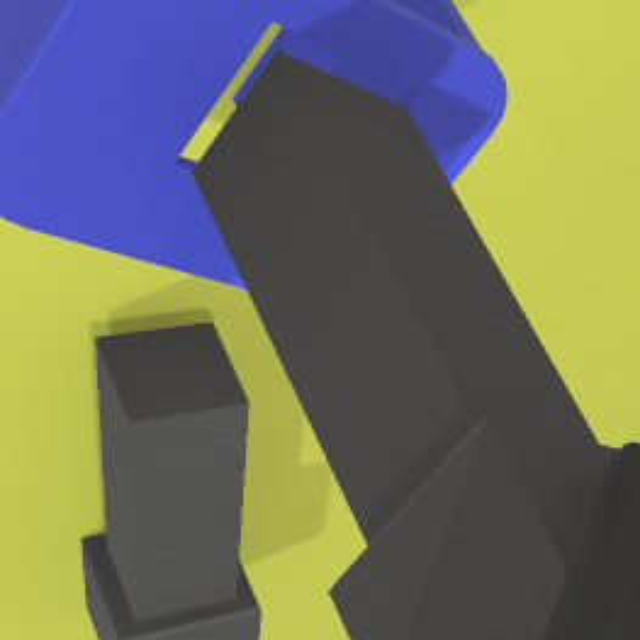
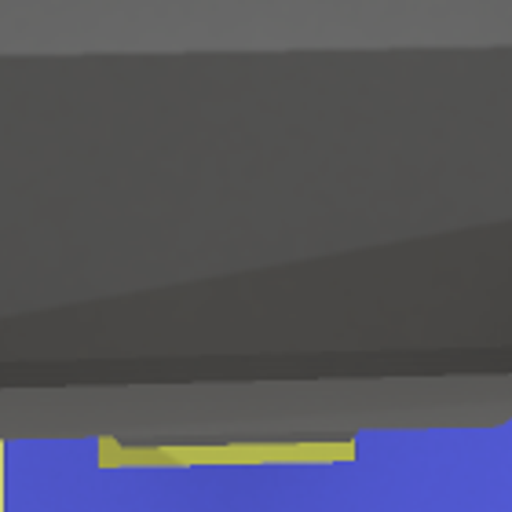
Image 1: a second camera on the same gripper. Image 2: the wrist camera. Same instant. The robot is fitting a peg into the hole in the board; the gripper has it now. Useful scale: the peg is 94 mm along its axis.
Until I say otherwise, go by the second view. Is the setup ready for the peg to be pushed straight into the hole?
Yes. It's lined up and straight, so push it straight in.
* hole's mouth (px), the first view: [300, 126]
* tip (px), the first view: [301, 139]
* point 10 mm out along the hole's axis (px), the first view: [327, 177]
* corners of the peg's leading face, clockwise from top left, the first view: [277, 49], [407, 108], [323, 217], [191, 172]
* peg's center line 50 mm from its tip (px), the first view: [447, 417]
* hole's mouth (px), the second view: [220, 332]
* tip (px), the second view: [229, 328]
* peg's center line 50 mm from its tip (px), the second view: [224, 228]
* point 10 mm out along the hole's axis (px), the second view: [219, 317]
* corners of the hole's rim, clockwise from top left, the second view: [91, 211], [337, 202], [357, 461], [97, 467]
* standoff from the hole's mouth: 1.5 mm
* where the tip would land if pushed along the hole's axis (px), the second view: [230, 330]
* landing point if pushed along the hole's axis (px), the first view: [297, 132]
